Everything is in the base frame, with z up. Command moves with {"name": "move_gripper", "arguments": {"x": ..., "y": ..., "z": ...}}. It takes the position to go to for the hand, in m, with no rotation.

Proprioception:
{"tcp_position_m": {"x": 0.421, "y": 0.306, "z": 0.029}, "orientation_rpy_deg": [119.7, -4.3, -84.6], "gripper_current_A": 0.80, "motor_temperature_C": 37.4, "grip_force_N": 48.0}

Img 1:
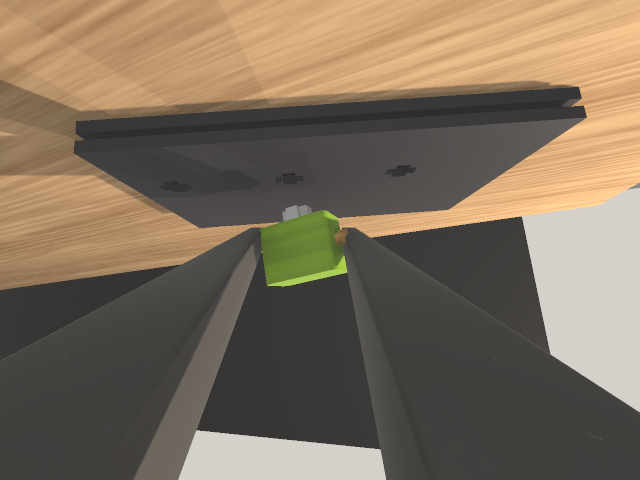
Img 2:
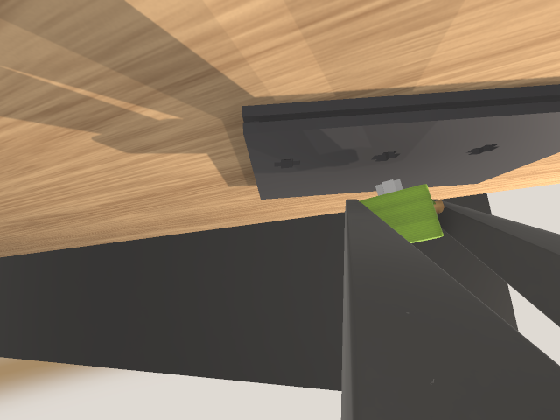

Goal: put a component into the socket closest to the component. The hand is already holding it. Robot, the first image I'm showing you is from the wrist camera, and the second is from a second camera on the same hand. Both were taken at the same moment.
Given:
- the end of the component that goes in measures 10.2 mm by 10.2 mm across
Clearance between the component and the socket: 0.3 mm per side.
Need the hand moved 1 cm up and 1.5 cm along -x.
{"name": "move_gripper", "arguments": {"x": 0.406, "y": 0.306, "z": 0.039}}
